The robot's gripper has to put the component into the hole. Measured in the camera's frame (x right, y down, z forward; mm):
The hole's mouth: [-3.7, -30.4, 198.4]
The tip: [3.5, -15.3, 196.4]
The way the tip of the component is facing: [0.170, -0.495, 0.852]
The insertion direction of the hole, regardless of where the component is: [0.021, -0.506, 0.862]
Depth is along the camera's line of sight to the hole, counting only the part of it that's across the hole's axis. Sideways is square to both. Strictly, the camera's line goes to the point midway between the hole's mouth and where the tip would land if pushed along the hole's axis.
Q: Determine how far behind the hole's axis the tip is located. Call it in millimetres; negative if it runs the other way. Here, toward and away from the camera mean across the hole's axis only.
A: 11.6

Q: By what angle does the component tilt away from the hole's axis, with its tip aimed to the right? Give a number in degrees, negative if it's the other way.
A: 9

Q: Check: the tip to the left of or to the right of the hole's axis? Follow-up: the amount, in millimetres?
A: 8.0 mm right
